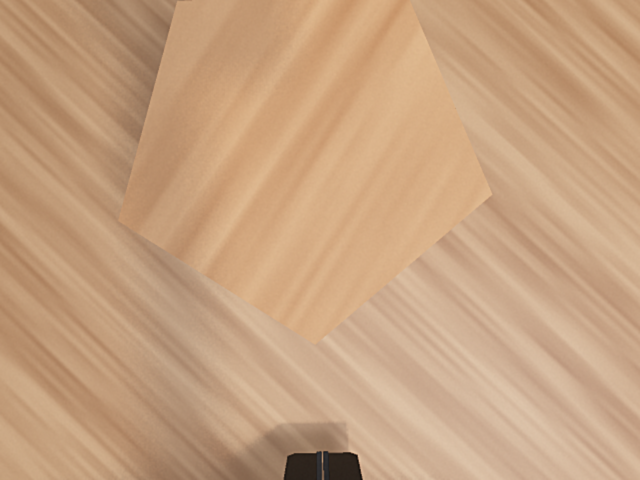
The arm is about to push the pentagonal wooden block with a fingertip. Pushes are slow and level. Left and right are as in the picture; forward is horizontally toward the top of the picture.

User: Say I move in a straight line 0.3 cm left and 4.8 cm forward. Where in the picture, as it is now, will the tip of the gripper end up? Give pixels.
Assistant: (309, 255)

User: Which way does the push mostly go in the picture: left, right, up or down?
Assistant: up

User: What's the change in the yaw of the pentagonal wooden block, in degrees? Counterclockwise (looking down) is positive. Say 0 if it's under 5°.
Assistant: 0

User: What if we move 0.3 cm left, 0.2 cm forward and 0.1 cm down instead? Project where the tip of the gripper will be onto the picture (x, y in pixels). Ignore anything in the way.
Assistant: (308, 451)

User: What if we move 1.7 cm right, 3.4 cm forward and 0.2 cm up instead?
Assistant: (396, 315)
